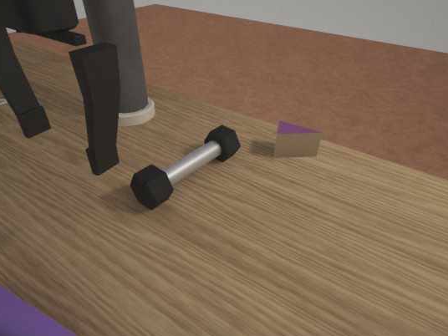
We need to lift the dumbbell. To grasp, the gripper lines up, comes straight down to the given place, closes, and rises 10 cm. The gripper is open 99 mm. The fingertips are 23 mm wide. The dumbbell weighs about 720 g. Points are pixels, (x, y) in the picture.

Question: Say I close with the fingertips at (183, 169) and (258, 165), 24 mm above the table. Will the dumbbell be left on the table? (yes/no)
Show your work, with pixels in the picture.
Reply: Way in: a finger hits the dumbbell at (182, 160).
Answer: yes
